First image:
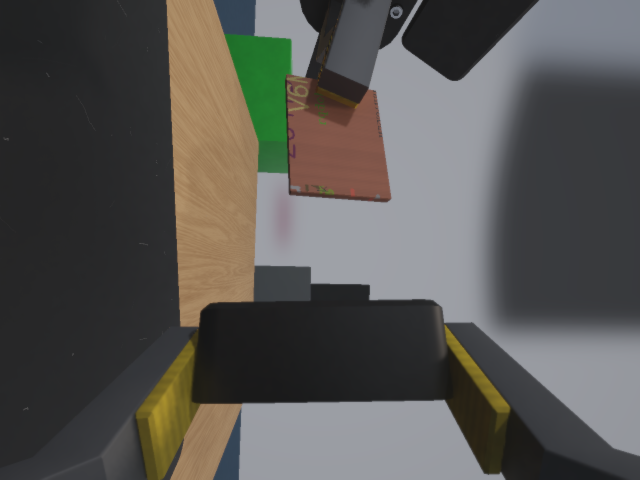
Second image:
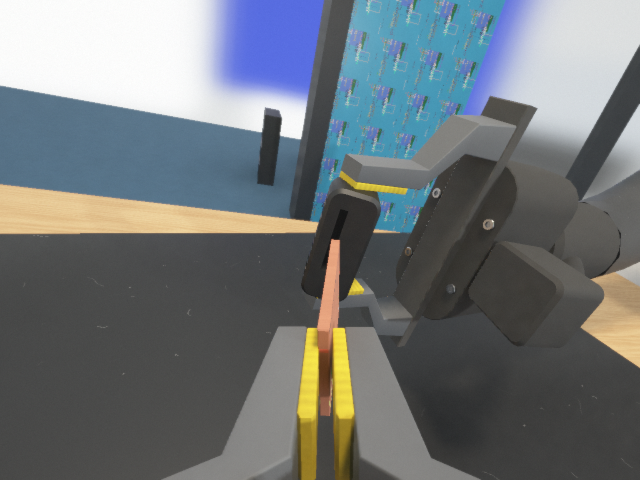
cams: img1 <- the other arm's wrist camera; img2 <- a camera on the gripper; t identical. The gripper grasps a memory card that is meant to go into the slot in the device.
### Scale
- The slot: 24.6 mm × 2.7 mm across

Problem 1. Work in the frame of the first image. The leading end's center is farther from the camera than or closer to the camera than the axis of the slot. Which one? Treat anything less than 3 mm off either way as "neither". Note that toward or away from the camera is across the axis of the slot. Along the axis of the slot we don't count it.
neither

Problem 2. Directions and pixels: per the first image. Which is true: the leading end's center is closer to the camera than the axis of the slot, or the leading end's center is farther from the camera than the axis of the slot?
closer

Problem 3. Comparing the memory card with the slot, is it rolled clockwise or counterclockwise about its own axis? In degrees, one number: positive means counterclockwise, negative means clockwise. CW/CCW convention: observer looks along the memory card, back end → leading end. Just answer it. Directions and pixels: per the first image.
17

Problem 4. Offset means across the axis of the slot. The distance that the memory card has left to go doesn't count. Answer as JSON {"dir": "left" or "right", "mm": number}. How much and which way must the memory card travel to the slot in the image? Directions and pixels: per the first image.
{"dir": "left", "mm": 1.8}

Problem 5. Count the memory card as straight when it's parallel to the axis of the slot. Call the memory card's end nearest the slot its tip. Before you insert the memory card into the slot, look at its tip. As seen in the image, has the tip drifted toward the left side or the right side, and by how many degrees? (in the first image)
The right side, 3 degrees
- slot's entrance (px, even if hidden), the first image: (337, 307)
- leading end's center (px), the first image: (342, 197)
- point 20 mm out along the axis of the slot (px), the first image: (334, 217)
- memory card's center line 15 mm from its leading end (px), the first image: (336, 141)
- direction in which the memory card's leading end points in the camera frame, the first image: [0.06, 0.95, -0.31]
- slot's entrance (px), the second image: (333, 242)
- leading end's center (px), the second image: (335, 277)
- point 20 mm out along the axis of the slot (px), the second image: (329, 273)
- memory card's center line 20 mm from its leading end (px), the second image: (329, 330)
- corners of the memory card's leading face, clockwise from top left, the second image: (331, 239), (339, 239), (338, 311), (331, 311)
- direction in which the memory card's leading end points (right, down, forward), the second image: [0.10, -0.49, 0.86]
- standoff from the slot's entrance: 0.0243 m
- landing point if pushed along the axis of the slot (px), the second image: (338, 238)
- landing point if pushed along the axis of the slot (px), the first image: (346, 306)

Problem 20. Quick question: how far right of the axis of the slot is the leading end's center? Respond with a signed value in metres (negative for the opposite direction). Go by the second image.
0.0017

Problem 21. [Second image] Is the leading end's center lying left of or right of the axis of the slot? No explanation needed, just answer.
right
